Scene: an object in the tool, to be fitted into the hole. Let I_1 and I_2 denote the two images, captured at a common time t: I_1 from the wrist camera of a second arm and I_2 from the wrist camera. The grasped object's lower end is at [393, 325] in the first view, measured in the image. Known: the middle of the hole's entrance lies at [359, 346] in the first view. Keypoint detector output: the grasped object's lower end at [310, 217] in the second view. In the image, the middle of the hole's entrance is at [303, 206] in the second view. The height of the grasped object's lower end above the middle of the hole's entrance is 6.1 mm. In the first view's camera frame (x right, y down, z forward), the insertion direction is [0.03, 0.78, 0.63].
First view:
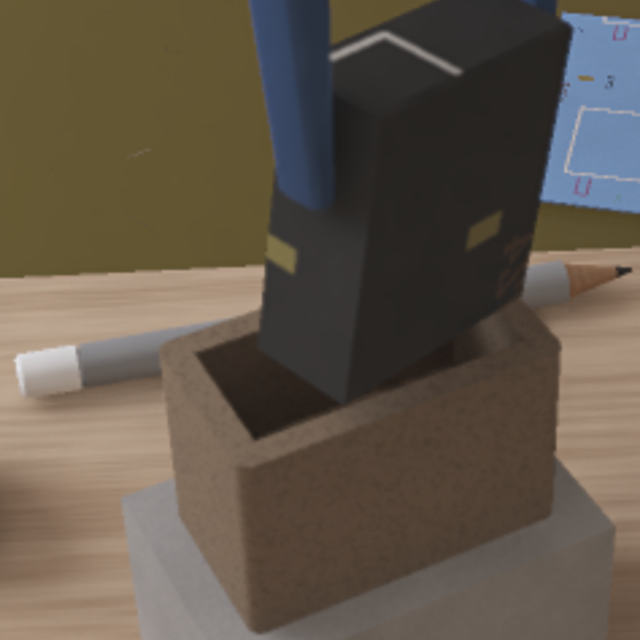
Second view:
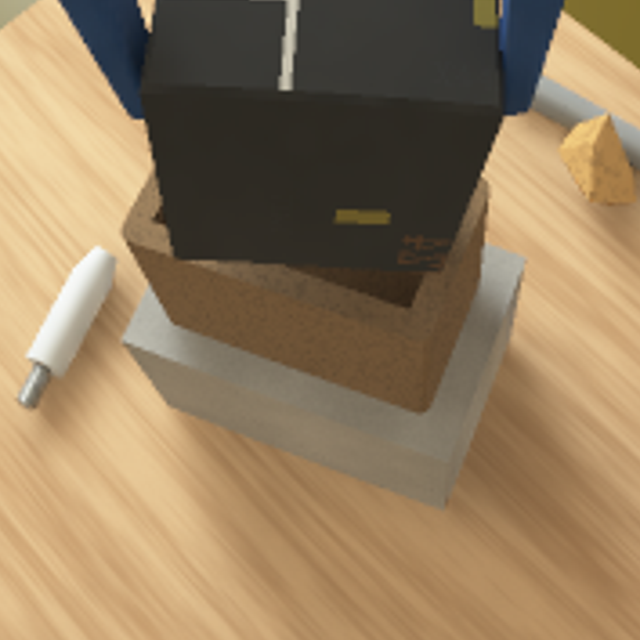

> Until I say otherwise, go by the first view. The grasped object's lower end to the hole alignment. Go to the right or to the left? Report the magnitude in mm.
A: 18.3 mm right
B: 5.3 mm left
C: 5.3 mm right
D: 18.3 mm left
B
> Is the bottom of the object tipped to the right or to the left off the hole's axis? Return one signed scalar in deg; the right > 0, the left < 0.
-8
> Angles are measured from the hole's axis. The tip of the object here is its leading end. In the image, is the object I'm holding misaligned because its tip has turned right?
No
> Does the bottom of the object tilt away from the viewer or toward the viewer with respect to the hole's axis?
toward
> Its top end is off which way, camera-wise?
Away from the camera.
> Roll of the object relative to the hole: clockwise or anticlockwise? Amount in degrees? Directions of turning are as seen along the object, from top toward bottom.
anticlockwise, 20 deg
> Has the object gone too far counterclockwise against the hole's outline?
Yes
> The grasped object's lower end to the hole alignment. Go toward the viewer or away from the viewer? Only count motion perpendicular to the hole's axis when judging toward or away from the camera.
away
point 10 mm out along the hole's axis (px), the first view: [358, 298]
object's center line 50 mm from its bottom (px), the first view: [434, 44]
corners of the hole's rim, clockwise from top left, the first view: [193, 353], [454, 261], [525, 340], [254, 441]
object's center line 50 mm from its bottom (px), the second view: [327, 38]
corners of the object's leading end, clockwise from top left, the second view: [189, 166], [435, 181], [435, 270], [179, 256]
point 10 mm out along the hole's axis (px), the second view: [296, 176]
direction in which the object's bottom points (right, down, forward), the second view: [-0.14, 0.30, 0.94]
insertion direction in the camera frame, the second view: [0.00, 0.35, 0.94]
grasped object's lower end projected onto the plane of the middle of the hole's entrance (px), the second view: [313, 234]
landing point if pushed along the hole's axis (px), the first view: [393, 354]
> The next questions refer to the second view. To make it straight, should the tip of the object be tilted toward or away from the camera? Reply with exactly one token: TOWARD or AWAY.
TOWARD
